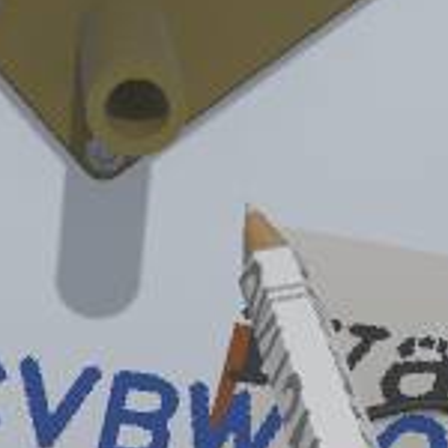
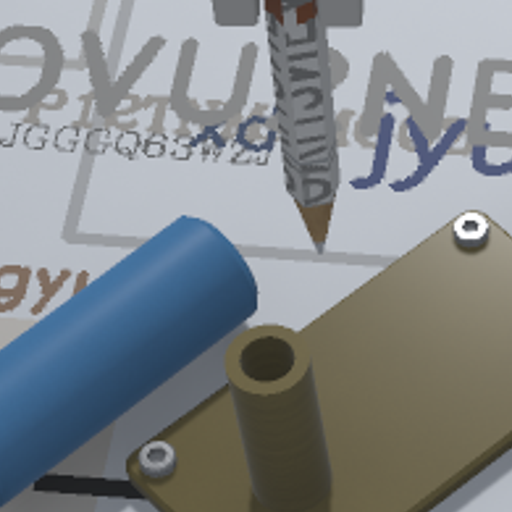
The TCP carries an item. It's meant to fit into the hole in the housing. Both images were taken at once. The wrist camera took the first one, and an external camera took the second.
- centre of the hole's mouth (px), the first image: (137, 109)
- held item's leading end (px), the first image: (248, 203)
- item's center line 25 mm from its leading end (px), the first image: (284, 302)
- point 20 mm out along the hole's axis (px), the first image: (146, 160)
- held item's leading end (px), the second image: (320, 252)
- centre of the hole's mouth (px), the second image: (267, 359)
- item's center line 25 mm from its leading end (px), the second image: (310, 162)
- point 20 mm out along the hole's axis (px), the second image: (252, 289)
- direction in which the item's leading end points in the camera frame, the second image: [-0.03, 0.48, 0.88]
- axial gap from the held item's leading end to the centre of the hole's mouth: 31.0 mm
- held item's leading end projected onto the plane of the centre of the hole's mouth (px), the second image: (339, 361)
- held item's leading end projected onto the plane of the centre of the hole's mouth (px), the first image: (221, 119)
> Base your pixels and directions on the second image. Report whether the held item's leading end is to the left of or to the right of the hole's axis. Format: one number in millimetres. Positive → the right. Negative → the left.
12.0
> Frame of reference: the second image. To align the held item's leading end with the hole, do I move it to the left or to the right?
left
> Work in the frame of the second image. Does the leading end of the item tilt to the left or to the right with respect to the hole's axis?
left
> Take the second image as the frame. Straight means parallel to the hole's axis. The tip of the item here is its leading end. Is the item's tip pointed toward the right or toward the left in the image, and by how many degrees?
Toward the left, 2°
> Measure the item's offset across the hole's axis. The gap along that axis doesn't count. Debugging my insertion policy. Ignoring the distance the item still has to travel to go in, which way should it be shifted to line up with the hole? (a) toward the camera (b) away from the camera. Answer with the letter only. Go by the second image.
b
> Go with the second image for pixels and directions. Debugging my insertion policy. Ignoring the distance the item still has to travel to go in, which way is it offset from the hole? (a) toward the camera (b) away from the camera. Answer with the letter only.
a
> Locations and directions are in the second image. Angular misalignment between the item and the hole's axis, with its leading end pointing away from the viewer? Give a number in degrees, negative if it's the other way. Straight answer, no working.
4
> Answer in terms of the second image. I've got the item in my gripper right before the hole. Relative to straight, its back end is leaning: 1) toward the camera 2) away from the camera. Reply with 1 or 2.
1
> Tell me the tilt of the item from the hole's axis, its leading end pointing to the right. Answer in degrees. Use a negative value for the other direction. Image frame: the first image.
-1
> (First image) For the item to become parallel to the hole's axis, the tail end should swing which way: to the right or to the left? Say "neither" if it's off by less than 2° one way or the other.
neither
